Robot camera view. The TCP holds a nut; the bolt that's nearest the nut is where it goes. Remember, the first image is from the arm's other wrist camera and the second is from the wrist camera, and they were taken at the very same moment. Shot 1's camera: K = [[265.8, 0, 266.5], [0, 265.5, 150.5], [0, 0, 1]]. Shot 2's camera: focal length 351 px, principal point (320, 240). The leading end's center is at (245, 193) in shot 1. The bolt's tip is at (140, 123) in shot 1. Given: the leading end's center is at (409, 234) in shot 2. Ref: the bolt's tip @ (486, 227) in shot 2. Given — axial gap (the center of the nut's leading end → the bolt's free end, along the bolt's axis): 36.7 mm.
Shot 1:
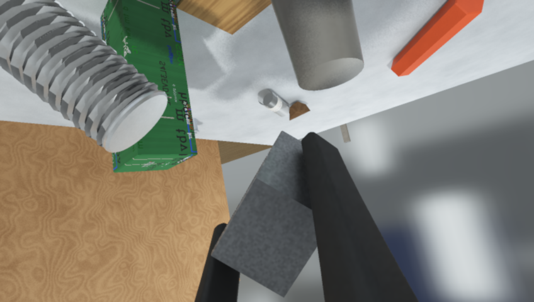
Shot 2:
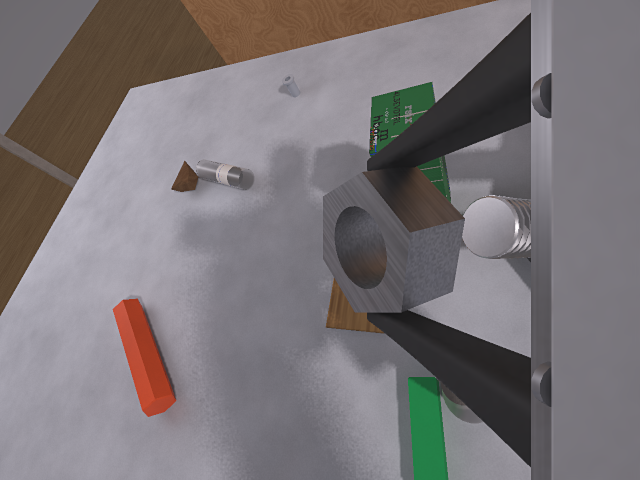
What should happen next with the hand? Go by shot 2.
Tilt the nut's rear end 11° up in the image, pivoting on its leading end. Move the nut 3.1 mm up in the image and 2.1 mm closer to the camera. Then guide it straight on.
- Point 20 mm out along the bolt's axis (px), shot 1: (193, 167)
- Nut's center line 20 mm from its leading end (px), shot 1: (302, 226)
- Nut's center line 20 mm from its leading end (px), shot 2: (359, 247)
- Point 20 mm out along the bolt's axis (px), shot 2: (449, 226)
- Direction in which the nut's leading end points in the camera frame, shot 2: [0.85, -0.20, 0.49]
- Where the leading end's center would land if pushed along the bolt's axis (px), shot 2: (480, 235)
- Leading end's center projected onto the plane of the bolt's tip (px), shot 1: (149, 114)
